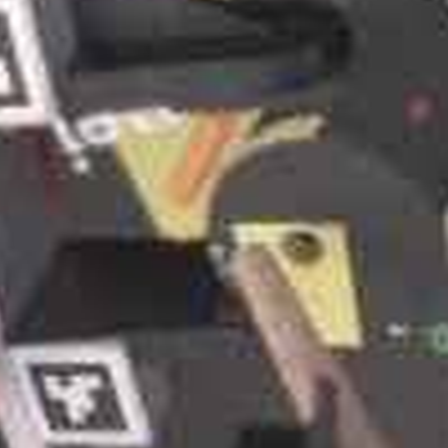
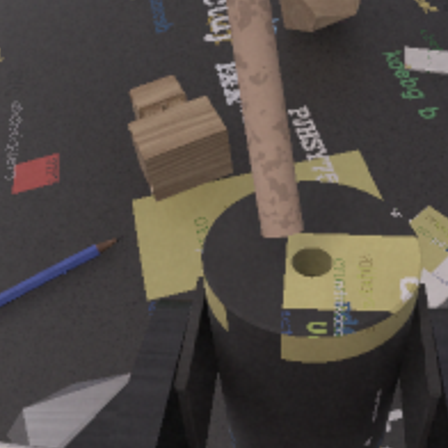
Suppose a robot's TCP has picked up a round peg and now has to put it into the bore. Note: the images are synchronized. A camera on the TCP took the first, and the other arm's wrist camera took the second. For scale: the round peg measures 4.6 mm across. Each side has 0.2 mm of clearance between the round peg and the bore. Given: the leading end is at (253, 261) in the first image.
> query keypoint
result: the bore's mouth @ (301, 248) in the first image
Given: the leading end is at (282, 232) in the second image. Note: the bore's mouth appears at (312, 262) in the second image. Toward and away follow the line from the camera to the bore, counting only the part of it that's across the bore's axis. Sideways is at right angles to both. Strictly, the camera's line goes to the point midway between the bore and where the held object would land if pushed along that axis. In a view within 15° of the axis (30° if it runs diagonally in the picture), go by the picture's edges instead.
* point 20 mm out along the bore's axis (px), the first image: (250, 362)
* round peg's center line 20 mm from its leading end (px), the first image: (294, 340)
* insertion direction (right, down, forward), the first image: [0.19, -0.63, 0.75]
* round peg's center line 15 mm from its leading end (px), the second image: (262, 96)
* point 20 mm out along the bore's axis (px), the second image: (316, 122)
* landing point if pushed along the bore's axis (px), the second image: (283, 278)
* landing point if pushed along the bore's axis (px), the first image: (272, 223)

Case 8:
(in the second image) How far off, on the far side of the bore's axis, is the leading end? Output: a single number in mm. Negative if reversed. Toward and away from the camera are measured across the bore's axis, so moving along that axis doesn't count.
-2.8

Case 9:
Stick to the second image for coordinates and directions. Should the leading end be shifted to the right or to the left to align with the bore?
right

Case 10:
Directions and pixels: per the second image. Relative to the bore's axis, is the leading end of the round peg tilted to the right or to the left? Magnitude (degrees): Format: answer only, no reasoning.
8.9° right

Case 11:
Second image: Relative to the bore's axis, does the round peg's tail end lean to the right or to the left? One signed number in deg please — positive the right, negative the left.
-8.9

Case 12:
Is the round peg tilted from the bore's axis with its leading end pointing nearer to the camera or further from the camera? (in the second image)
nearer

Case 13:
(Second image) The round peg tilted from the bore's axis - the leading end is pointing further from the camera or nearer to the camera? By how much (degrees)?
29.8° nearer

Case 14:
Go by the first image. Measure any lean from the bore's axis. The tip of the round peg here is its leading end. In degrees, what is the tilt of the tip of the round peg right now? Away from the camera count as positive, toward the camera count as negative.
+24.4°

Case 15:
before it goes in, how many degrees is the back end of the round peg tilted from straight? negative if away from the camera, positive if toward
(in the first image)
+24.4°
